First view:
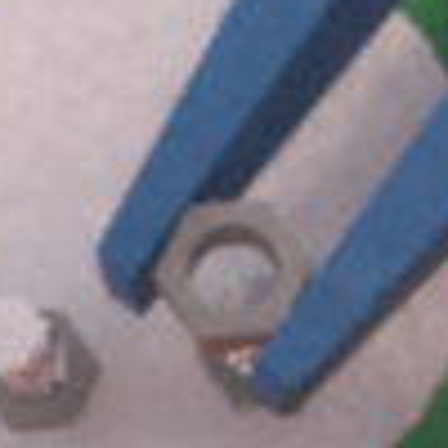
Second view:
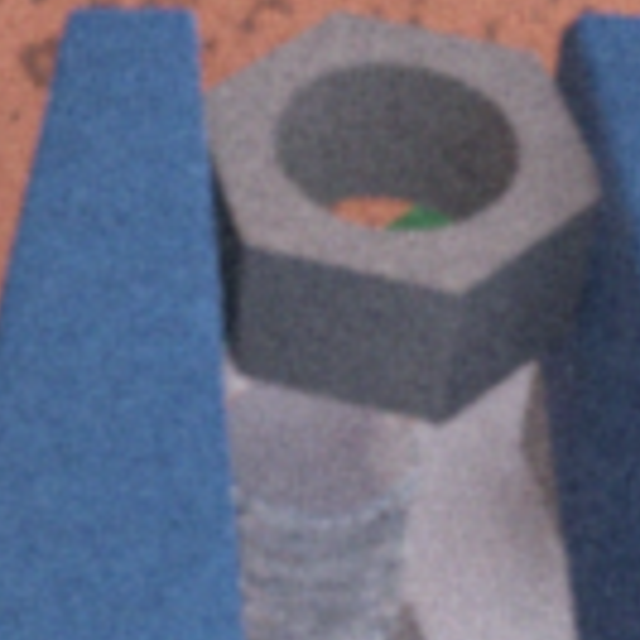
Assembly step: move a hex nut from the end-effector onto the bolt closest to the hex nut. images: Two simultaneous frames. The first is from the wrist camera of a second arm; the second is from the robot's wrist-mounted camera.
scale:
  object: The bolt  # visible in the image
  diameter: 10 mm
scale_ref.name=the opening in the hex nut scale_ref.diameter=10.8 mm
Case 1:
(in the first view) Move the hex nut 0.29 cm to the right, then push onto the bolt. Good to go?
Yes. It's already straight, so go ahead.

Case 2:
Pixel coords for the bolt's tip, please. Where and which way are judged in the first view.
[259, 307]

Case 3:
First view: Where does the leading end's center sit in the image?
[235, 287]

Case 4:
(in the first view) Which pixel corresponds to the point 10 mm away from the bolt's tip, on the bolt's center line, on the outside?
[258, 286]

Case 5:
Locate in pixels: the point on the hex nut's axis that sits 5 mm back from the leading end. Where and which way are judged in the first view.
[234, 276]

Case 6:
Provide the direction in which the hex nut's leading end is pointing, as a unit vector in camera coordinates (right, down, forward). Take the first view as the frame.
[0.01, 0.28, 0.96]

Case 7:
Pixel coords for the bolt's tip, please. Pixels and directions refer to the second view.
[315, 439]

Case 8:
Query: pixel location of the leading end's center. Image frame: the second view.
[381, 282]

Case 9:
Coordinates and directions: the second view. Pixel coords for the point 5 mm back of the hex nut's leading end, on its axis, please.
[389, 202]

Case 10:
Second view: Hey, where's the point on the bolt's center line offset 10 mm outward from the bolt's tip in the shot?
[331, 288]

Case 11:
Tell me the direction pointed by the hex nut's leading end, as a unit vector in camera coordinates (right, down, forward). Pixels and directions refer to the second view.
[-0.01, 0.76, 0.65]

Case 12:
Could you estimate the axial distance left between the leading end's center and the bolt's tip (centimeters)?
0.89 cm

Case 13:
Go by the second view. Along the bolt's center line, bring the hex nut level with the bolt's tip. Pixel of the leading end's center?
[365, 414]

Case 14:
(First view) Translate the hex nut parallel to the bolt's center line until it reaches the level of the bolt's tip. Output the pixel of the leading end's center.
[236, 306]
